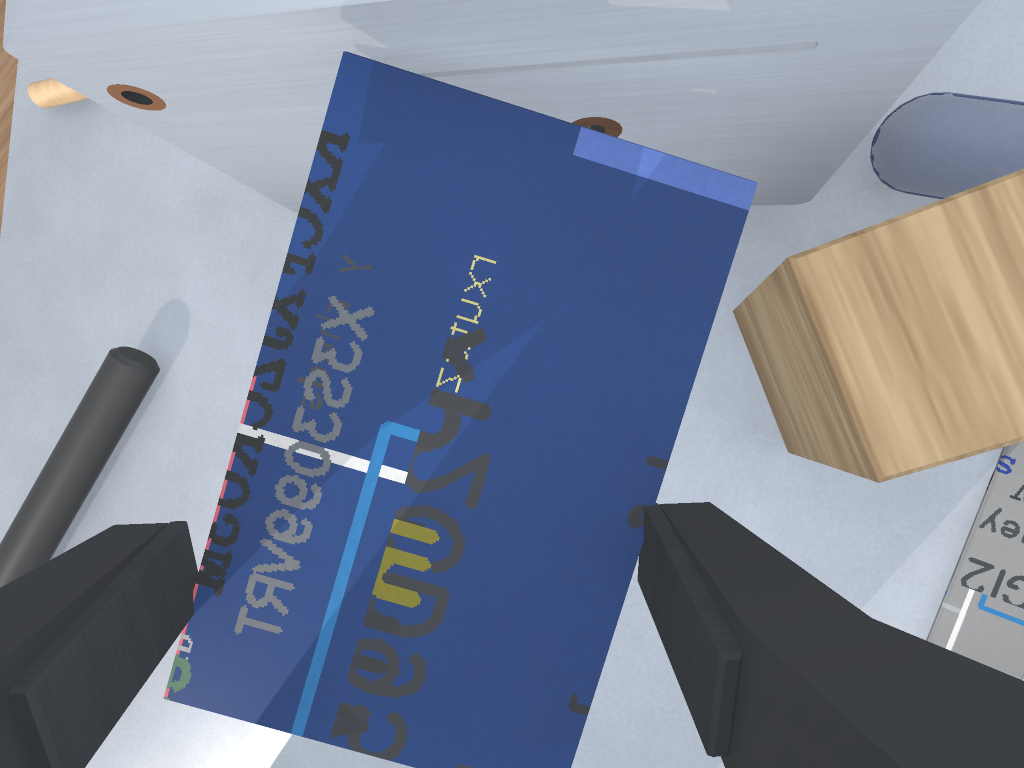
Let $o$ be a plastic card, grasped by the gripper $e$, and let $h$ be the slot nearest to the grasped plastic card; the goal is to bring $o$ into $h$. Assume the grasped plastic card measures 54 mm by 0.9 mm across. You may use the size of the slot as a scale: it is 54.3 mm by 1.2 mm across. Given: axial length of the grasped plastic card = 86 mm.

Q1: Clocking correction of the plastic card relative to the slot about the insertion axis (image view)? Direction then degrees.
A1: CCW 15 deg

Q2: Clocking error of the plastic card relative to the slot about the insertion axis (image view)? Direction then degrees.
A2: CW 15 deg

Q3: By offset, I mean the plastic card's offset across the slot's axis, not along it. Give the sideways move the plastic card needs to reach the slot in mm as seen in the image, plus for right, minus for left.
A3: +3.4 mm

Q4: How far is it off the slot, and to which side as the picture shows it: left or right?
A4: 3.4 mm to the left

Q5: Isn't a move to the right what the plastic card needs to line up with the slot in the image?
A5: Yes

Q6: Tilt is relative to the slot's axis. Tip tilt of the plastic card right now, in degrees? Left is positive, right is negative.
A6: -14°

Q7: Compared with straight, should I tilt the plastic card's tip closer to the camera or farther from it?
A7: Farther from the camera.

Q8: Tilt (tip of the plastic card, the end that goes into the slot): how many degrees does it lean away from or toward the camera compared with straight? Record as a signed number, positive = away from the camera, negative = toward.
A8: -3°

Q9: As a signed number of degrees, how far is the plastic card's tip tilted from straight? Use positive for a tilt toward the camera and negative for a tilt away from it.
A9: +3°

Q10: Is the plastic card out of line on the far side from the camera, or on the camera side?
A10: On the camera side, 1.2 mm.

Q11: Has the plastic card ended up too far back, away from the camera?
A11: No

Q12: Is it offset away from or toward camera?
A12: Toward
